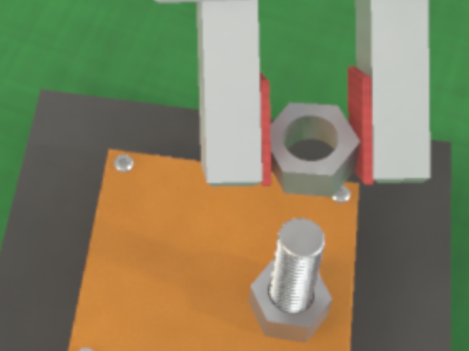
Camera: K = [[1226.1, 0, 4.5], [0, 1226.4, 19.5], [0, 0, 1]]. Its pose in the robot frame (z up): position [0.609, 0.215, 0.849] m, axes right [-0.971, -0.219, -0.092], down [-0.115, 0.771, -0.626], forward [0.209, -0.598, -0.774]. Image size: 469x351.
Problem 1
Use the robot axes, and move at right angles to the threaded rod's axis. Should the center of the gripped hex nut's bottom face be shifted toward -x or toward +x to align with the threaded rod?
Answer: -x

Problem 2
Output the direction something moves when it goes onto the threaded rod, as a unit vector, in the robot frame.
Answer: [0.00, 0.00, -1.00]

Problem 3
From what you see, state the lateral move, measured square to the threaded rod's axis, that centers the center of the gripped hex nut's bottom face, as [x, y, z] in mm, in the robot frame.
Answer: [-0.9, 3.4, 0.0]

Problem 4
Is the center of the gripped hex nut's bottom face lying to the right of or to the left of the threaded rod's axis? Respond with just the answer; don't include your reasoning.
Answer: Left

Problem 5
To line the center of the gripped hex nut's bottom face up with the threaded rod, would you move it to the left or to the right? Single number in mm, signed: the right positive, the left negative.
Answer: 1.1

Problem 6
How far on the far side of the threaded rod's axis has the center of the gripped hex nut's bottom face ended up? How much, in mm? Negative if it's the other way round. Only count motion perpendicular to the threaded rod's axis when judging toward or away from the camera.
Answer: 3.3

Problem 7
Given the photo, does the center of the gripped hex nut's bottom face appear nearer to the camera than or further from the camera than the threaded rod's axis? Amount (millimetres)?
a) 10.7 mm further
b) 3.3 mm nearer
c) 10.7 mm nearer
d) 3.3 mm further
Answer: d

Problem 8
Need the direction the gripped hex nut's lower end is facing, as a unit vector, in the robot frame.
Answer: [-0.11, -0.03, -0.99]
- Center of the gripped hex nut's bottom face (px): [311, 161]
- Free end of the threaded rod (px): [301, 237]
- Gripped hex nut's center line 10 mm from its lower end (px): [310, 138]
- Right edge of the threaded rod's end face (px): [324, 242]
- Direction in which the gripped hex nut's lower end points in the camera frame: [0.21, 0.62, 0.76]
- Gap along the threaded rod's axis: 30.8 mm
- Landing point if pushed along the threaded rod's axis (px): [299, 225]
